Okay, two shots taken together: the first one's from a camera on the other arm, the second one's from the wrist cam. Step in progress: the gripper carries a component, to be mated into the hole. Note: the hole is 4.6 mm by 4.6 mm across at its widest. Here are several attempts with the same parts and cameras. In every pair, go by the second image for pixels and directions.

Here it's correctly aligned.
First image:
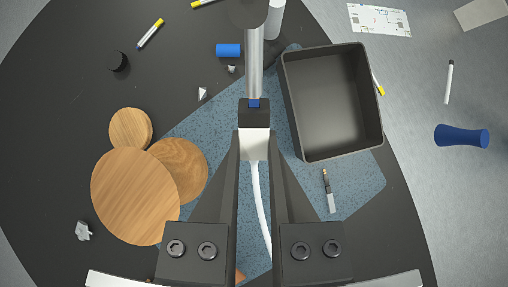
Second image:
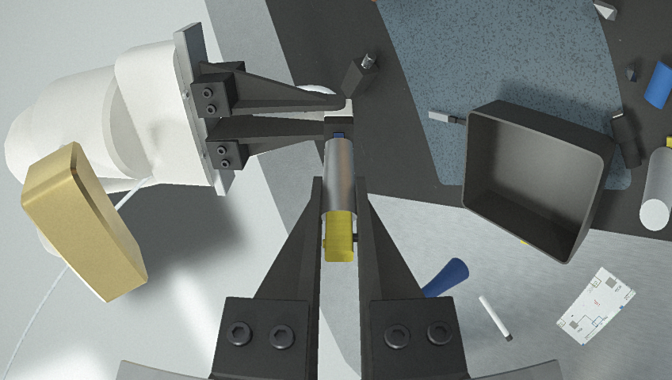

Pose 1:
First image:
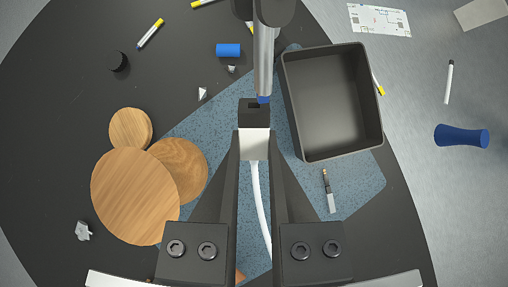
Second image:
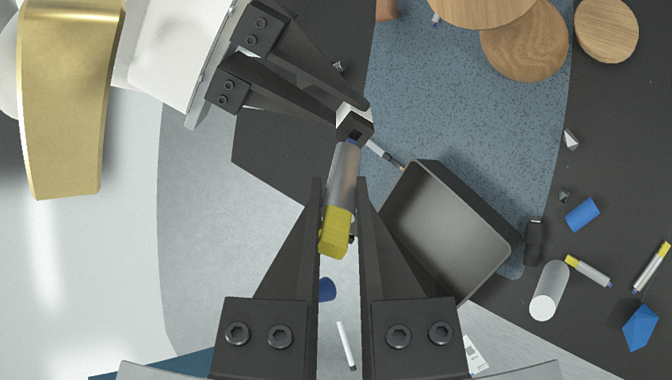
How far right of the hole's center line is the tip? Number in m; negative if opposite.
-0.002

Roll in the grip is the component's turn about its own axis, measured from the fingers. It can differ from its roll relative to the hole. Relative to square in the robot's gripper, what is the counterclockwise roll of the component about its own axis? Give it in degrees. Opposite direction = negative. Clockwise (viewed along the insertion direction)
-22

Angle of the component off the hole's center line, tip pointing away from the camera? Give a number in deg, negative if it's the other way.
6

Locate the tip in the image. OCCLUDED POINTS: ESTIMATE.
[350, 143]

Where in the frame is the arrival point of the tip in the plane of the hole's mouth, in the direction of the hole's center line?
[350, 140]

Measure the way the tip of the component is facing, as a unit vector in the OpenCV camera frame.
[0.12, -0.60, 0.79]

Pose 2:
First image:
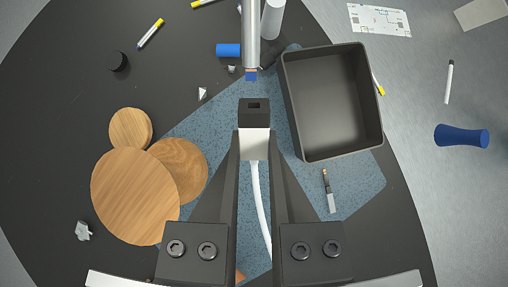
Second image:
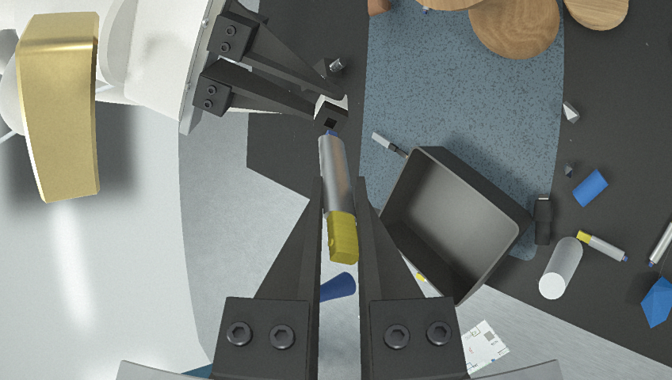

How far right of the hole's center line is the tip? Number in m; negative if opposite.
0.000

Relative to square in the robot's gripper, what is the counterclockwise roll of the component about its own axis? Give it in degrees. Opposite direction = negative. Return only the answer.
-27

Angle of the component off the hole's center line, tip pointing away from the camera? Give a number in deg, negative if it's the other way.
-2

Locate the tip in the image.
[330, 134]

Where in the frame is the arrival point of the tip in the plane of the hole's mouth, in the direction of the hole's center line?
[330, 121]

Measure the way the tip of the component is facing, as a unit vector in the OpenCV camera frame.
[-0.08, -0.70, 0.71]

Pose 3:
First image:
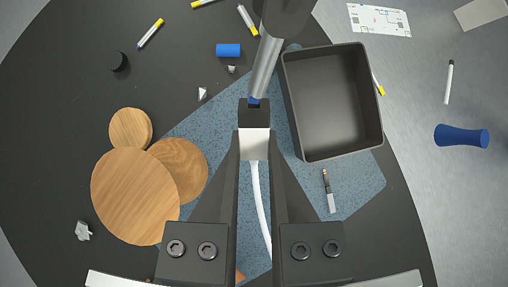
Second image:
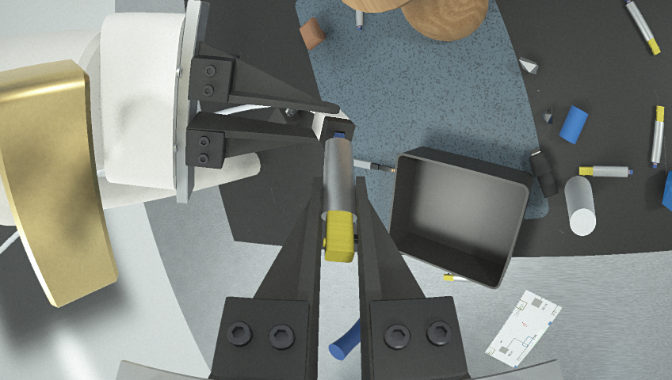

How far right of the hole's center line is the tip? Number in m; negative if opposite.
-0.001

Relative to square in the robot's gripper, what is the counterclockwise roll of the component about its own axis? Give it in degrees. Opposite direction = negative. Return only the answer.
-8

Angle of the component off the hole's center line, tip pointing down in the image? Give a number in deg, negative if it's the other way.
-10

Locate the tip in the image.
[338, 136]

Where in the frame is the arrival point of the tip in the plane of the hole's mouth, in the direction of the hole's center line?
[337, 134]

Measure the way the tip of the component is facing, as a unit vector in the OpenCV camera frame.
[0.01, -0.67, 0.74]

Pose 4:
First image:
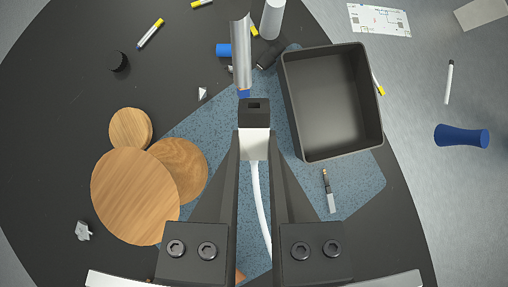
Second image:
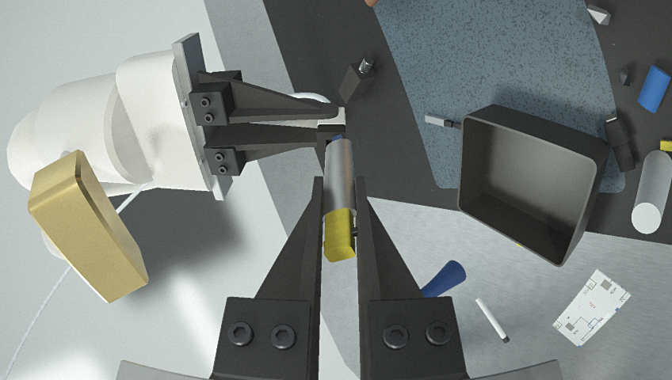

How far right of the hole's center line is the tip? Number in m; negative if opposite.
0.003

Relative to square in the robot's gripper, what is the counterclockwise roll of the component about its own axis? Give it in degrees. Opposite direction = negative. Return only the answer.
22

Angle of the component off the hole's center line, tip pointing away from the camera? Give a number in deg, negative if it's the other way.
2

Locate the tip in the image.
[338, 139]

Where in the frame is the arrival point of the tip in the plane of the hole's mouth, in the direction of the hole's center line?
[338, 136]

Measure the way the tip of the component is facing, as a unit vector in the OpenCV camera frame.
[0.00, -0.65, 0.76]

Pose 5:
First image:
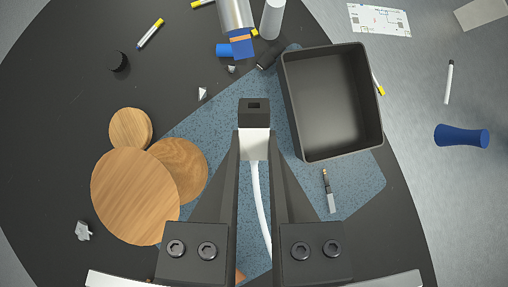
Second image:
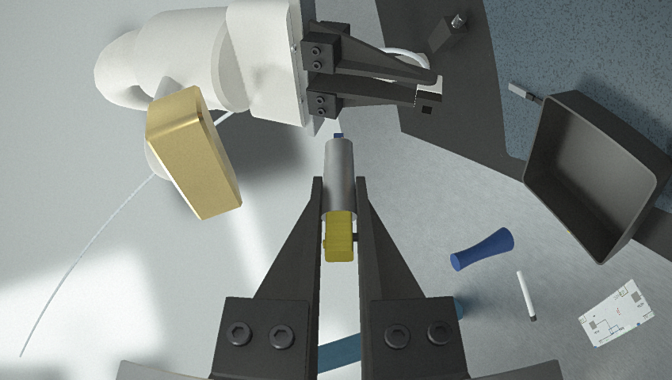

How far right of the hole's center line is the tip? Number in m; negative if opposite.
-0.035

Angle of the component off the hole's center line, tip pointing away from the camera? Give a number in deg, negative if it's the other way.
14

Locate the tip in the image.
[338, 136]

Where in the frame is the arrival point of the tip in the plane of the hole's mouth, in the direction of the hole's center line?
[355, 94]

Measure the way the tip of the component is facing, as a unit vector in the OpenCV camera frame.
[0.01, -0.67, 0.74]
